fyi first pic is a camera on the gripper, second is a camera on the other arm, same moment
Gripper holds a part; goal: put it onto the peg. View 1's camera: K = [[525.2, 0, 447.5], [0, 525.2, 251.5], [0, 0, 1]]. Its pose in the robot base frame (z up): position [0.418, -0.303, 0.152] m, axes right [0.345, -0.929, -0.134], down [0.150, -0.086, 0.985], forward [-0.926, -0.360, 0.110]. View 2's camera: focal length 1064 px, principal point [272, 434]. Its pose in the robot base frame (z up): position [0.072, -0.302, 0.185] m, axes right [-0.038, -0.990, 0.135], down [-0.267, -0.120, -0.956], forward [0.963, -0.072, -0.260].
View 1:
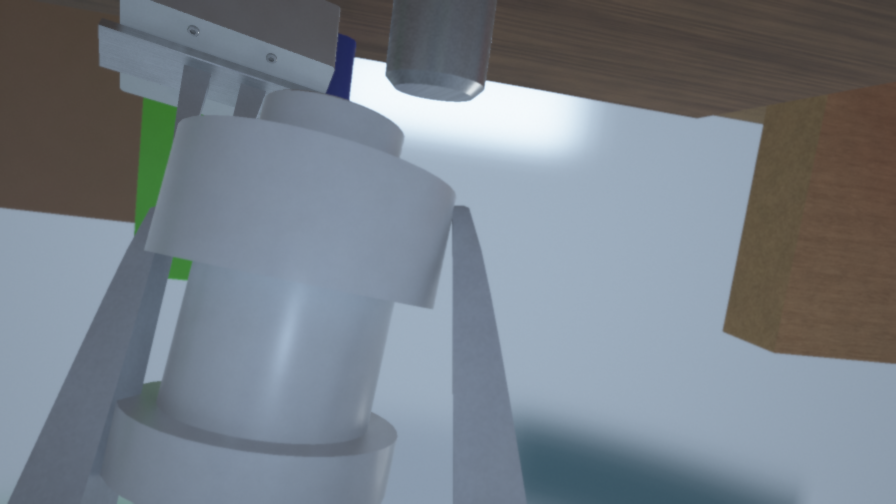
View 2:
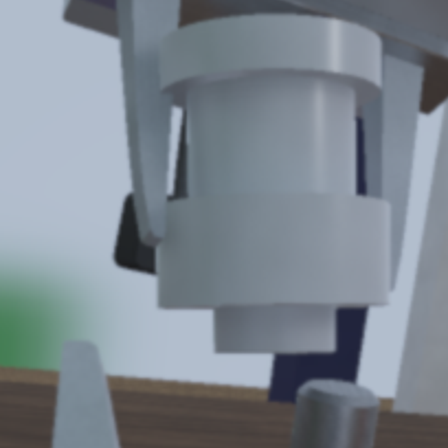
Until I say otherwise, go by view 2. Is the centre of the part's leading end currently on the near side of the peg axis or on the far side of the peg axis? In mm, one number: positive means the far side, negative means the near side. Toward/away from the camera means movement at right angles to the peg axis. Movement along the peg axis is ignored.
-8.3

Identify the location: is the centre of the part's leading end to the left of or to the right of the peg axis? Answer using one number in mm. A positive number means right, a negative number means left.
-16.3

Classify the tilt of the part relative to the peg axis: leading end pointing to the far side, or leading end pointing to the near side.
Near side

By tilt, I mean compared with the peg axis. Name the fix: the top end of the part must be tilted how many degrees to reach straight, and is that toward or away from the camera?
9 degrees toward the camera

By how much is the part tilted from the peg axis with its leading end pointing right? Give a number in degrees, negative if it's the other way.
9
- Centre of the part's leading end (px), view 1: [336, 120]
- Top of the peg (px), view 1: [433, 93]
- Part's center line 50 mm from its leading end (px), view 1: [277, 373]
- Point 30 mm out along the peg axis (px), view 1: [414, 244]
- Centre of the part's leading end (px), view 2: [274, 352]
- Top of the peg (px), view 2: [340, 387]
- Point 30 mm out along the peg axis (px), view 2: [360, 261]
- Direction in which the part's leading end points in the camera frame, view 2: [0.02, 1.00, 0.09]
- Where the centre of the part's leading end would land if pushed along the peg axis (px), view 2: [269, 385]
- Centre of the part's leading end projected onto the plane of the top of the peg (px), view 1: [341, 80]

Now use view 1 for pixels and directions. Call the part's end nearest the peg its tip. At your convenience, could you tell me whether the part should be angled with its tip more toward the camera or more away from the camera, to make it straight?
Toward

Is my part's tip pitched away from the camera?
Yes.

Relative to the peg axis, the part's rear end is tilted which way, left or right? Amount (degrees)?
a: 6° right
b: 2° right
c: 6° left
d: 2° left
c
